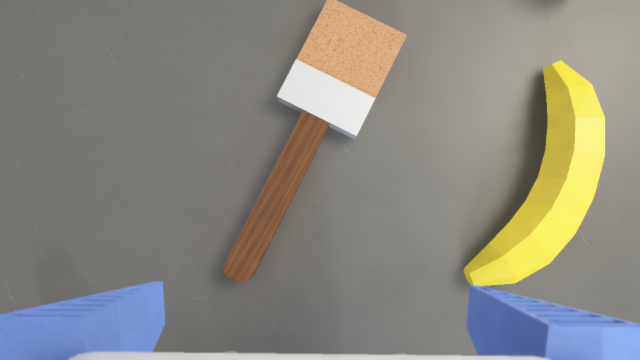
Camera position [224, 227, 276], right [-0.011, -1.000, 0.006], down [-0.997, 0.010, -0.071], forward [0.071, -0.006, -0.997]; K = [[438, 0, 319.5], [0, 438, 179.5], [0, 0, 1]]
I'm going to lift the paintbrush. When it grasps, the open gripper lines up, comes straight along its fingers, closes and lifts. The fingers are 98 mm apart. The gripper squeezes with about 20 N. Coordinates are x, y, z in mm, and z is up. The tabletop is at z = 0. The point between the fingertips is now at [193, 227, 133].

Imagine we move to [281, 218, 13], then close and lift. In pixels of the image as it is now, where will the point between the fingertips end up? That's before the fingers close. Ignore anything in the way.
[331, 116]

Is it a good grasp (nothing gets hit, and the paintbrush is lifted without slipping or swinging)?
No
